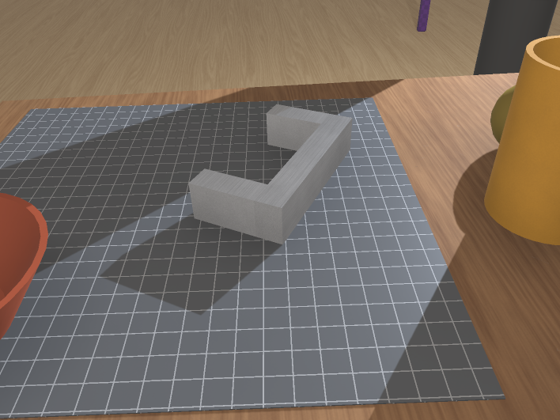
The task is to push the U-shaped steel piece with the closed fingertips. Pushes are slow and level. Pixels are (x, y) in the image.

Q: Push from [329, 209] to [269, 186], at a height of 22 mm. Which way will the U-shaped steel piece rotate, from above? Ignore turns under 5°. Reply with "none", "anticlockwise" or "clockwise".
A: clockwise
